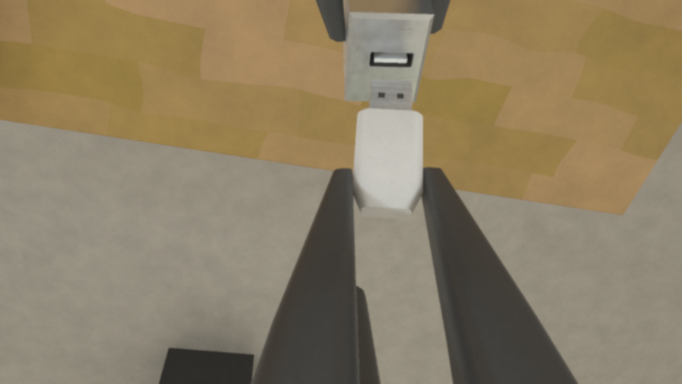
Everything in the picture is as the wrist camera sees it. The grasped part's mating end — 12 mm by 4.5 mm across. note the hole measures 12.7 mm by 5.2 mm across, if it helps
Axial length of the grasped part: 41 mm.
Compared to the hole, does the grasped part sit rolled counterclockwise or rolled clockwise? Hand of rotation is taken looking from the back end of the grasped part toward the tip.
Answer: Counterclockwise

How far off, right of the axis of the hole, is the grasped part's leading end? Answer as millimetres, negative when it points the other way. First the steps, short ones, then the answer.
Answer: Tip at (390, 84), hole at (391, 59)
Gap along the axis ≈ 6.4 mm
Pushed straight in, it lands at (389, 70)
Its miss has a component of 3.0 px left
Scale that way ≈ 3.4 px/mm
Offset = 3.0 / 3.4 = 0.9 mm
=> -0.9

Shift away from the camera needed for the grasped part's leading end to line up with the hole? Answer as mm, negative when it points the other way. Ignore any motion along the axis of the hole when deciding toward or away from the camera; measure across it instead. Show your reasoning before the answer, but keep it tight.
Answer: Tip at (390, 84), hole at (391, 59)
Gap along the axis ≈ 6.4 mm
Pushed straight in, it lands at (389, 70)
Its miss has a component of 10.2 px away from the camera
Scale that way ≈ 2.72 px/mm
Offset = 10.2 / 2.72 = 3.7 mm
=> -3.7

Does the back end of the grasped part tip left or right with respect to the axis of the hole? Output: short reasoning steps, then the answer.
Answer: Tip at (390, 84)
30 mm back along its center line: (387, 175)
If it were straight, that would be at (399, 162)
The difference has a component of 13.4 px left
At about 3.87 px/mm, that's 13.4 / 3.87 = 3.5 mm
Its back end leans asin(3.5 / 30) = 7° that way, so its tip points right
=> Left

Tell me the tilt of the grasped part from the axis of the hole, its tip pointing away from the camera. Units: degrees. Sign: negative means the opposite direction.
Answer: -11

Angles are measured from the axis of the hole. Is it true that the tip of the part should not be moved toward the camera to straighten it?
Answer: Yes

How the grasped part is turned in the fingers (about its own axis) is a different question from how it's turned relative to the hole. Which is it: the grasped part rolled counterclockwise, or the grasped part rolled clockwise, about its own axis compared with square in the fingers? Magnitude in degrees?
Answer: 0°
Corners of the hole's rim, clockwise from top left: (370, 51), (414, 52), (411, 67), (368, 66)
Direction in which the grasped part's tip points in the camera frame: [0.07, -0.90, 0.43]
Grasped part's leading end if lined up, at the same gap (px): (392, 73)
